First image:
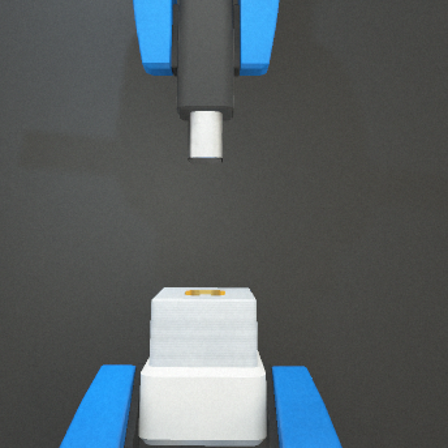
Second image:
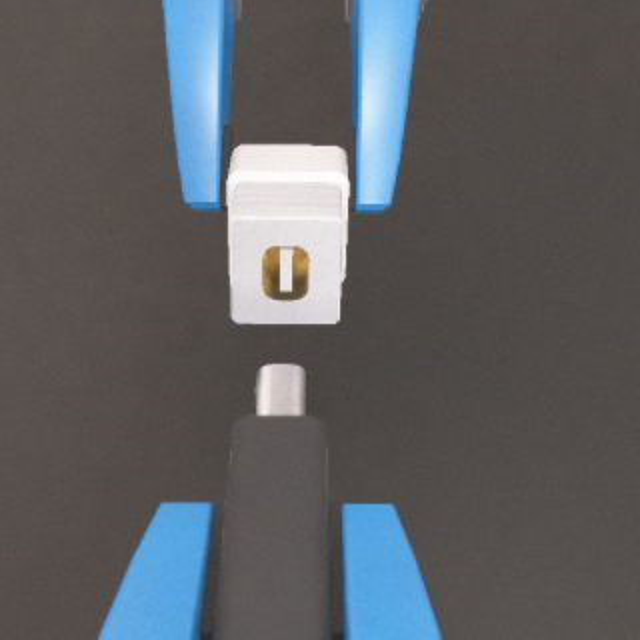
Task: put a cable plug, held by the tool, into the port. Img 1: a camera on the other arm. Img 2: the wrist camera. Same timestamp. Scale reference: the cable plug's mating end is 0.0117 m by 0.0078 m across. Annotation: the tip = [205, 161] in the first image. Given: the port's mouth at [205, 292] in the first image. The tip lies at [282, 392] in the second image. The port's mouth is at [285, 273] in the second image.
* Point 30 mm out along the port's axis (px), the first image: [206, 151]
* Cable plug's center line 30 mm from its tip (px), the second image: [274, 585]
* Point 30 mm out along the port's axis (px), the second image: [280, 403]
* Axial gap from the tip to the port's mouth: 27.7 mm
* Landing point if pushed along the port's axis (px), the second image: [286, 274]
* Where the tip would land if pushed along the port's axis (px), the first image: [204, 292]

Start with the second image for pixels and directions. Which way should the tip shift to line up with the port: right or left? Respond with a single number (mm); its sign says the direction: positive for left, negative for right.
0.2

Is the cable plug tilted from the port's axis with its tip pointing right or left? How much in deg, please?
0 degrees

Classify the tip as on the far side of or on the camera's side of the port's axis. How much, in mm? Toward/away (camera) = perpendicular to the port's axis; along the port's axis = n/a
Far side, 0.2 mm

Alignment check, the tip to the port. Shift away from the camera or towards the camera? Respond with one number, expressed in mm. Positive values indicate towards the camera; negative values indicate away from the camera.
0.2

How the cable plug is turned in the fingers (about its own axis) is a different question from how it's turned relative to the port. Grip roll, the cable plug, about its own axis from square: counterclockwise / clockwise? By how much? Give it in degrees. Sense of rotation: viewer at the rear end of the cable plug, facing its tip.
0 degrees
